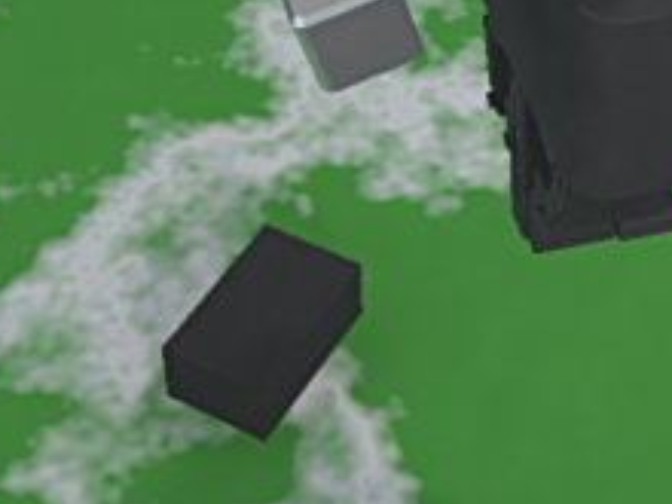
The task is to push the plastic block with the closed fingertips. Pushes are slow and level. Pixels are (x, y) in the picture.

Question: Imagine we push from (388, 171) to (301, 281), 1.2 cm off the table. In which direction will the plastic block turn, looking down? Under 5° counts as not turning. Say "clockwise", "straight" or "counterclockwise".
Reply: straight
